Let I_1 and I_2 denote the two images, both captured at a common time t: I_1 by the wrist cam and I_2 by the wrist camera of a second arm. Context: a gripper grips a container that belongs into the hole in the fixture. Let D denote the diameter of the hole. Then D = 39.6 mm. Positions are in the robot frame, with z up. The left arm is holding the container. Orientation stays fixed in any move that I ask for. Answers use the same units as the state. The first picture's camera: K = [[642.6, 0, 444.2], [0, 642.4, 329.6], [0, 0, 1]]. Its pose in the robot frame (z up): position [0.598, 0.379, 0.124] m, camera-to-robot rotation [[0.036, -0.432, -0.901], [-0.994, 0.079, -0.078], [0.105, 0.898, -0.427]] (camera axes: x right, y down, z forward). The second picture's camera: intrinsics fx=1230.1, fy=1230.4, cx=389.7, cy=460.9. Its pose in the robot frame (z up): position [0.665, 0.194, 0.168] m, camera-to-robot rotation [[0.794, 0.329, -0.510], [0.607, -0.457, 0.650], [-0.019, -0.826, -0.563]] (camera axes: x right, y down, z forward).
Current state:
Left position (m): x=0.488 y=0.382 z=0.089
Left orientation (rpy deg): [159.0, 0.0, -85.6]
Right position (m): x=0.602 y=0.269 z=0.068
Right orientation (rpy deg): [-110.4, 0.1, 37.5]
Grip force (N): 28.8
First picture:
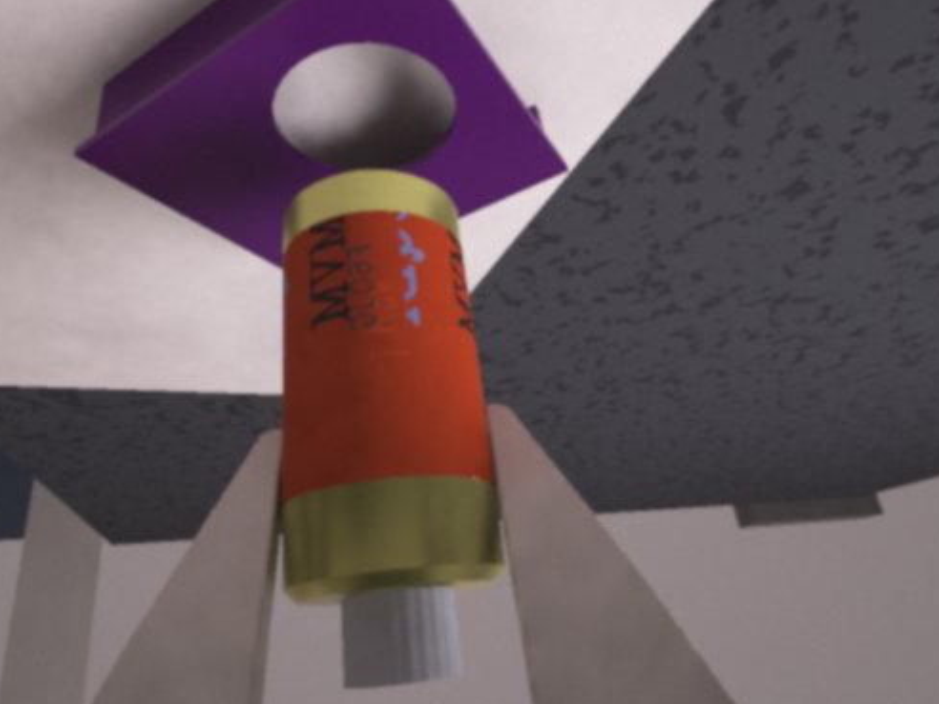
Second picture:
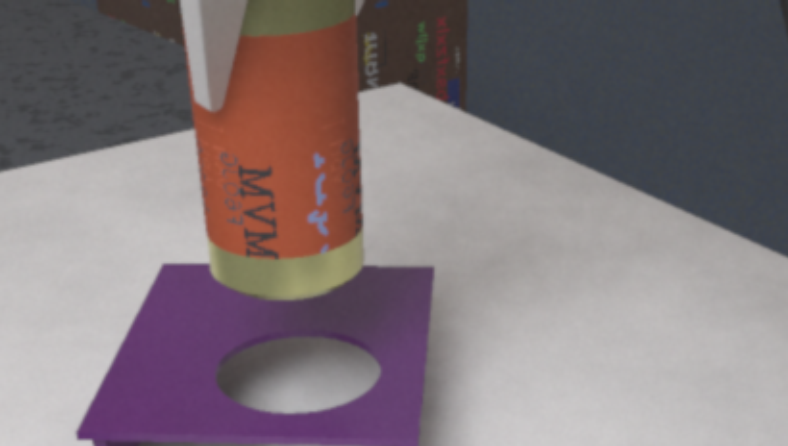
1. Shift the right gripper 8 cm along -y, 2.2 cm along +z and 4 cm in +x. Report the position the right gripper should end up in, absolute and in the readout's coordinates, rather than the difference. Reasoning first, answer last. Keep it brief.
Now at x=0.602 y=0.269 z=0.068
Move by x=0.040 y=-0.080 z=0.022
x: 0.602 + 0.040 = 0.642
y: 0.269 - 0.080 = 0.189
z: 0.068 + 0.022 = 0.090
Answer: x=0.642 y=0.189 z=0.090
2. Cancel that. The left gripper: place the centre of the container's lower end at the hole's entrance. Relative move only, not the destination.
x=0.001 y=0.000 z=-0.025
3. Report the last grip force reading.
28.8 N
